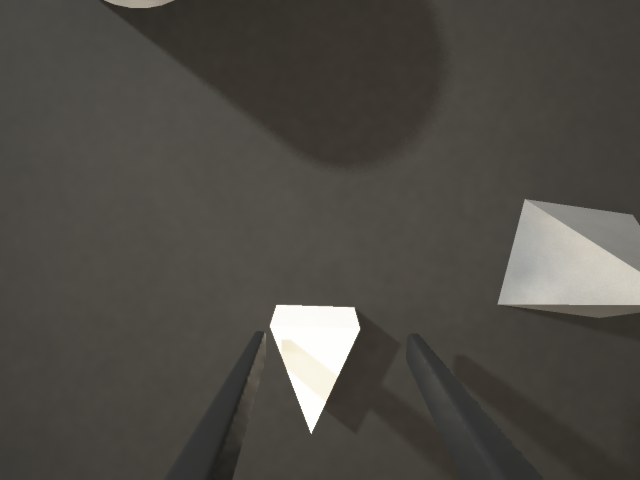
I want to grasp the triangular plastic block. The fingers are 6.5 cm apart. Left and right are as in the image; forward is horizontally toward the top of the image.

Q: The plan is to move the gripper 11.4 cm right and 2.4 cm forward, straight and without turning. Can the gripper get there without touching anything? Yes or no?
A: No

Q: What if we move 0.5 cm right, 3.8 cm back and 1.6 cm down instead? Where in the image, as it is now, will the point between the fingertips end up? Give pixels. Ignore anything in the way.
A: (342, 395)

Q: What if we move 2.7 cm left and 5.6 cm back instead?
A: (280, 450)
